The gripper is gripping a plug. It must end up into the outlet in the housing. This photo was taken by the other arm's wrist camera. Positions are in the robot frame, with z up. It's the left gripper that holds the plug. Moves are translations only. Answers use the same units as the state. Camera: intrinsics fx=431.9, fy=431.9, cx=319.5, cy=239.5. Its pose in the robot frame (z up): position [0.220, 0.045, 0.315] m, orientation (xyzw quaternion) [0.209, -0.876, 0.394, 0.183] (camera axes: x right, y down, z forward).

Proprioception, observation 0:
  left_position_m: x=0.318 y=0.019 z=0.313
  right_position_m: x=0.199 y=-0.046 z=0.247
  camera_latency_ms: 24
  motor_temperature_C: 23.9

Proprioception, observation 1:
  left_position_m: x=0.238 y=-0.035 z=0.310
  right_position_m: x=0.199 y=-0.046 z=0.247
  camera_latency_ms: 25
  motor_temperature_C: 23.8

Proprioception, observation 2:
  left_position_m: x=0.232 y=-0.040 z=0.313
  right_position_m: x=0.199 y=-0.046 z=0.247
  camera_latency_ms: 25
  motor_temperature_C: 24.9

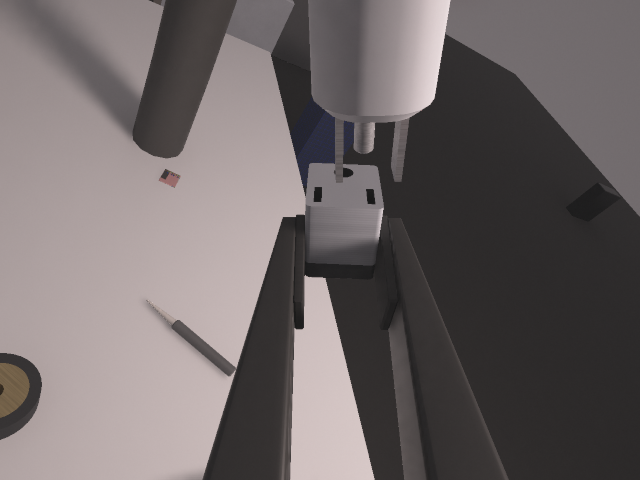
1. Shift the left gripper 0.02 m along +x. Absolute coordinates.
x=0.252 y=-0.040 z=0.313
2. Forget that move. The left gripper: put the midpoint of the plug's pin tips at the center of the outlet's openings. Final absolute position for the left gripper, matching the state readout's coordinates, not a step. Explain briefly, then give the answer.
Now at x=0.232 y=-0.040 z=0.313
Move by x=0.001 y=-0.003 z=-0.010
x: 0.232 + 0.001 = 0.233
y: -0.040 - 0.003 = -0.043
z: 0.313 - 0.010 = 0.303
=> x=0.233 y=-0.043 z=0.303
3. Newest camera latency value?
25 ms
